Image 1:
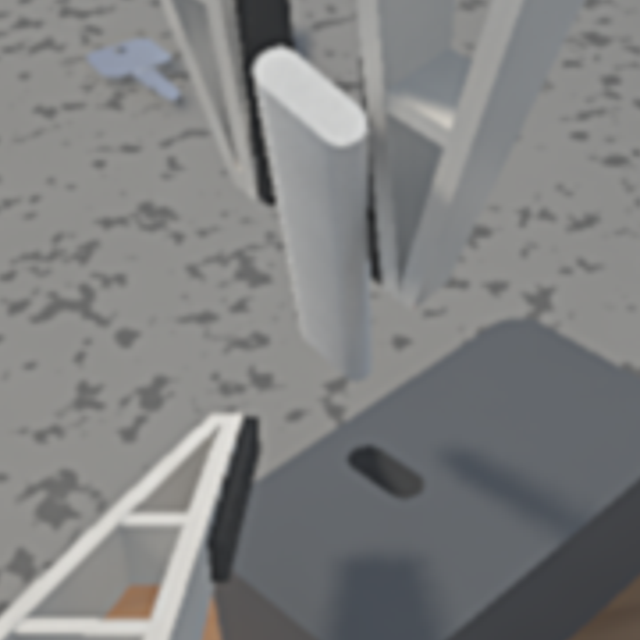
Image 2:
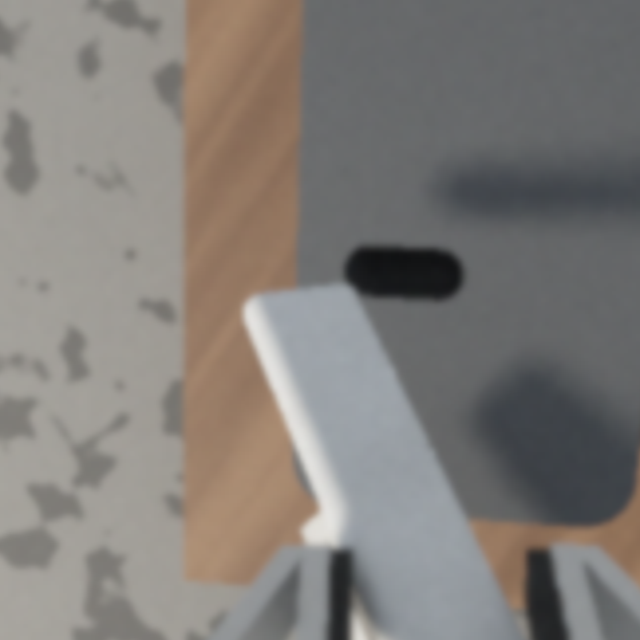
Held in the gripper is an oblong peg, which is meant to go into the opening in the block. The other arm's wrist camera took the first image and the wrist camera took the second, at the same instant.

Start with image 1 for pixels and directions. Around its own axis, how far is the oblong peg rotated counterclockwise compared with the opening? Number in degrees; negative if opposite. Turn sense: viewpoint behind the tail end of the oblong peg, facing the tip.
1.2
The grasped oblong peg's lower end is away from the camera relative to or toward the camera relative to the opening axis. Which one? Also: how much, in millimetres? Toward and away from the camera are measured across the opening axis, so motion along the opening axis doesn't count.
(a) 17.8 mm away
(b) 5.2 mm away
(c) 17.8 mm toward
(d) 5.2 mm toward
b
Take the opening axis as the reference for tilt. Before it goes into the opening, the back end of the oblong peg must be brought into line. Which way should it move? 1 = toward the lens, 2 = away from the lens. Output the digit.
2
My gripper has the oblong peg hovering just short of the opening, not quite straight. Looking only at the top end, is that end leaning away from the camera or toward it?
Toward the camera.
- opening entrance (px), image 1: (385, 471)
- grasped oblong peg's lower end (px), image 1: (336, 348)
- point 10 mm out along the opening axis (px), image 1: (384, 418)
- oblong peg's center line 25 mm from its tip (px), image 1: (329, 284)
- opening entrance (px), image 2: (403, 273)
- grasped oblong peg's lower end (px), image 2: (300, 306)
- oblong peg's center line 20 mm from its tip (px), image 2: (353, 424)
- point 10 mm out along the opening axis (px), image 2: (390, 288)
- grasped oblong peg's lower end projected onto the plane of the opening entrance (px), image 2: (332, 277)
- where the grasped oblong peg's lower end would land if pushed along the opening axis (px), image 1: (342, 448)
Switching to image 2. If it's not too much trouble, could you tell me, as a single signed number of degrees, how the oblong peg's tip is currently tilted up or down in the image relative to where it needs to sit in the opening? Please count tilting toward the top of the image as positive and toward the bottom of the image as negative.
+23.2°
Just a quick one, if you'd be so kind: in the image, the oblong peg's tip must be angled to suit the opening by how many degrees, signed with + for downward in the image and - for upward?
+23.2°
